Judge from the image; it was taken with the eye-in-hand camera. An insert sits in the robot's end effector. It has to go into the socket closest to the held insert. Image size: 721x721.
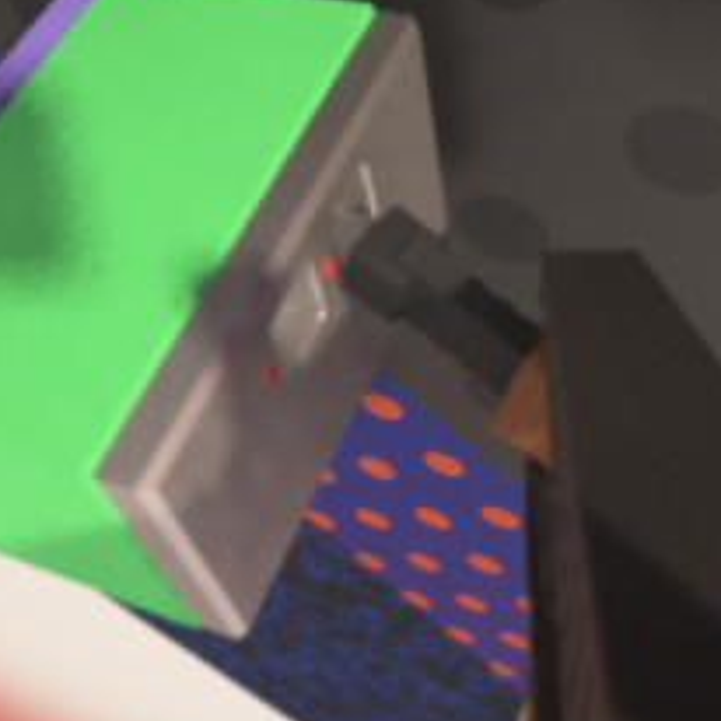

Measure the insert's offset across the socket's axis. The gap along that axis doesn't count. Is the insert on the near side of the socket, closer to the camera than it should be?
Yes
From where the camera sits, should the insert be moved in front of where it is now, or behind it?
behind
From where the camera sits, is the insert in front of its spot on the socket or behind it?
in front
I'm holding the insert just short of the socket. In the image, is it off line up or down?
down
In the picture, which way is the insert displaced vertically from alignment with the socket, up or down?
Down
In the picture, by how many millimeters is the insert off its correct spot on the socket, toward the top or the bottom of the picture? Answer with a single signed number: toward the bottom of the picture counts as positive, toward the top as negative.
+3 mm
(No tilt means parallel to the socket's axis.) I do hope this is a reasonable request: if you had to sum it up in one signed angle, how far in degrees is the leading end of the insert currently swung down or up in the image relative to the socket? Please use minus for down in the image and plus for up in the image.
+24°
